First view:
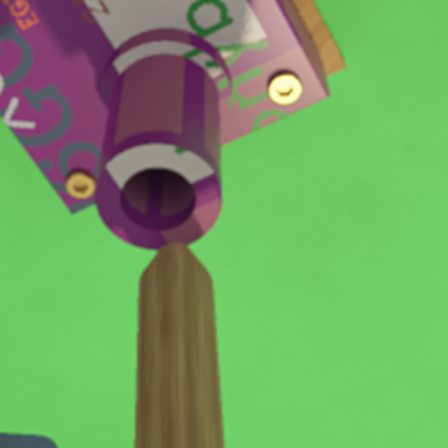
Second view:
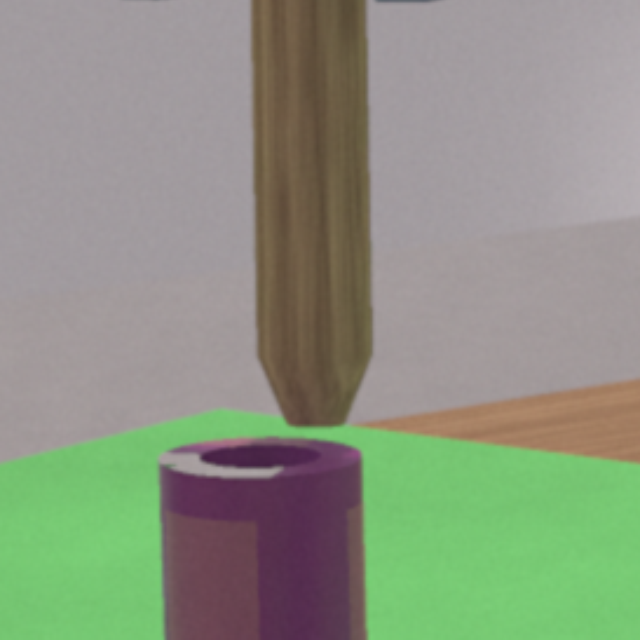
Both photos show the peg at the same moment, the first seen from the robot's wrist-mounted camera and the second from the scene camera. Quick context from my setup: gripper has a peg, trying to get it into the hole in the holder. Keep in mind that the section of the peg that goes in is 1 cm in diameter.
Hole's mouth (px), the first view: (157, 199)
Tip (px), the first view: (175, 256)
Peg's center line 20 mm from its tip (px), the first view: (177, 361)
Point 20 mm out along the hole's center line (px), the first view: (151, 292)
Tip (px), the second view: (315, 424)
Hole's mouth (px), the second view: (260, 456)
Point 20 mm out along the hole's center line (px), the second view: (253, 220)
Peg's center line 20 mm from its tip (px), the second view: (311, 191)
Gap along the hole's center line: 1 mm
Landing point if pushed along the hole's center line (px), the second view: (316, 437)
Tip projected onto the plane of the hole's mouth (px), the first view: (175, 251)
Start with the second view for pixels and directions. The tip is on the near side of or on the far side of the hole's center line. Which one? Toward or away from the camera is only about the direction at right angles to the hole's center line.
Far side
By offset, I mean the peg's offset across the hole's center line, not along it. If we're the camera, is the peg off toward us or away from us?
away from us
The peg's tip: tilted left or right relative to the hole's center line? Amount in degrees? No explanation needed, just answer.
1 degree left
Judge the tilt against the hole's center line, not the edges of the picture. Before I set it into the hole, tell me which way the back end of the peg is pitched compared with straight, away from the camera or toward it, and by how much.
Away from the camera by 3°
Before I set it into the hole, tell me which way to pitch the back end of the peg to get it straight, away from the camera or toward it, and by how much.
Toward the camera by 3°
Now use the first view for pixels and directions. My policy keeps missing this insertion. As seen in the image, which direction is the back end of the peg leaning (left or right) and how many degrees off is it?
Right, 2 degrees
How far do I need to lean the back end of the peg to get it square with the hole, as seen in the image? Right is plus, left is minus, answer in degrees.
-2°
